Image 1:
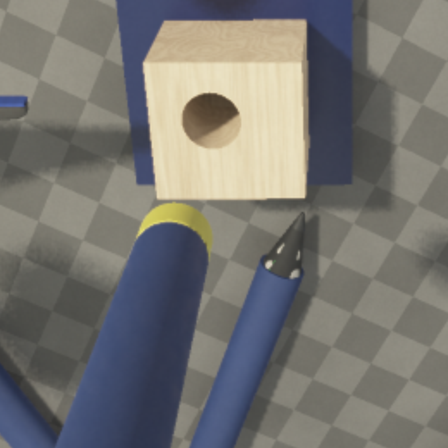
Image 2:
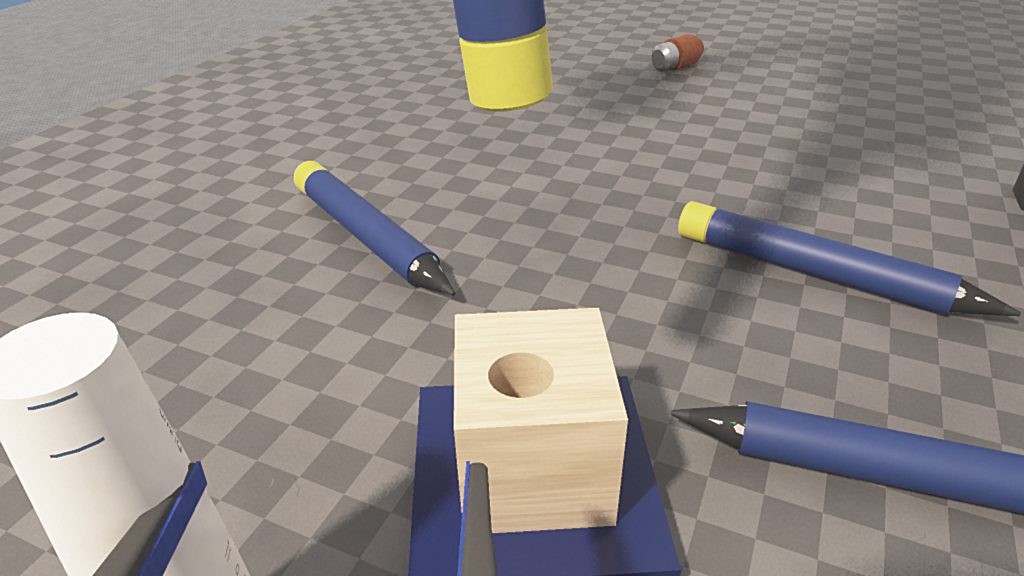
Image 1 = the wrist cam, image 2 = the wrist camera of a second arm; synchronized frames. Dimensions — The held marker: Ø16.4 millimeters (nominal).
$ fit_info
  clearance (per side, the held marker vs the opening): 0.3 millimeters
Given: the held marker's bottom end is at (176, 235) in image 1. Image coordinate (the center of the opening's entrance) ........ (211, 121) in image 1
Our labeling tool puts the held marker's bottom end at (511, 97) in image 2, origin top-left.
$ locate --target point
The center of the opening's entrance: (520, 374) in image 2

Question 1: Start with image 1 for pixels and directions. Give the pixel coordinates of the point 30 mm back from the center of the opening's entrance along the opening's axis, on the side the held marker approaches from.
(199, 163)
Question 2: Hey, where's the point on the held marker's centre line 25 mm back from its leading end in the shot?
(164, 278)
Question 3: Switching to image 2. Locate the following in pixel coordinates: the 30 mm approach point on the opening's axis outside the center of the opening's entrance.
(519, 279)
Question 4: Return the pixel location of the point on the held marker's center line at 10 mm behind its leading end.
(504, 46)
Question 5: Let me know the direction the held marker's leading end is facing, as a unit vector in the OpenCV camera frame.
[0.13, 0.82, 0.56]
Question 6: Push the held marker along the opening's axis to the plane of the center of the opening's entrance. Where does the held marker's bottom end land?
(516, 374)
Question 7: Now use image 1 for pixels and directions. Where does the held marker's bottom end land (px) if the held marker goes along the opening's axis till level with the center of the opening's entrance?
(211, 117)
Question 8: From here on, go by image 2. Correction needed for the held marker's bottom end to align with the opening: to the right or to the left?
Right
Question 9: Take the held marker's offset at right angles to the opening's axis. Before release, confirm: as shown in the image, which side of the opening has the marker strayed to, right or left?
Left
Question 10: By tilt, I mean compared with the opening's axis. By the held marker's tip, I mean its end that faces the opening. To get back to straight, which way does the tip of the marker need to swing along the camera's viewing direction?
Away from the camera
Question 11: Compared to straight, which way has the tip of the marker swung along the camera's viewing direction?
Toward the camera
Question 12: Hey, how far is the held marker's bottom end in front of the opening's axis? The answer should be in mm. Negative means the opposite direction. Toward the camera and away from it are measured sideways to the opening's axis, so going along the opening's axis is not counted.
0.0
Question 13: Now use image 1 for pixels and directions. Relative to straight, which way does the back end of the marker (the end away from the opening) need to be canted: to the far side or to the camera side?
Far side
